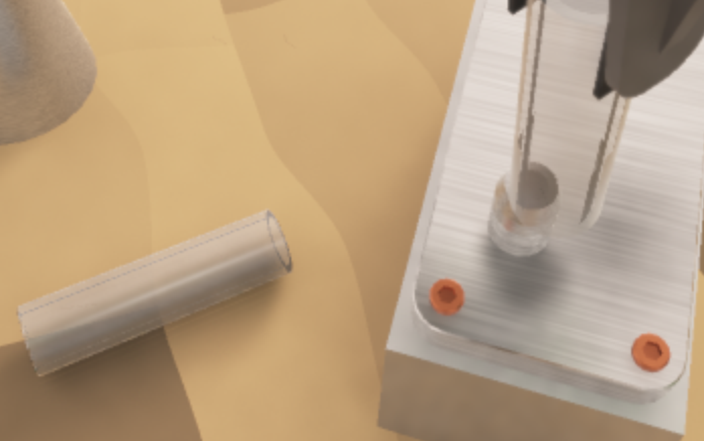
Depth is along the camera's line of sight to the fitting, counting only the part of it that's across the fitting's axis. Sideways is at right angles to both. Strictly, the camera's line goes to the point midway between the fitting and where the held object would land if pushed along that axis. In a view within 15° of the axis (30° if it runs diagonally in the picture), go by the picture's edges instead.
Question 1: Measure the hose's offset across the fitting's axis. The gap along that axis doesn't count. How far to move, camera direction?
1.0 mm away from the camera.
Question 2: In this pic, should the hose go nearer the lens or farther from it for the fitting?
Farther
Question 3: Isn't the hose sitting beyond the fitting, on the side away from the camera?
No
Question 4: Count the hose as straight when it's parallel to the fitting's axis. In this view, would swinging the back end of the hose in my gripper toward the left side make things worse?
Yes
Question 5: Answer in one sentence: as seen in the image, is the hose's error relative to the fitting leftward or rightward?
Its error is rightward.
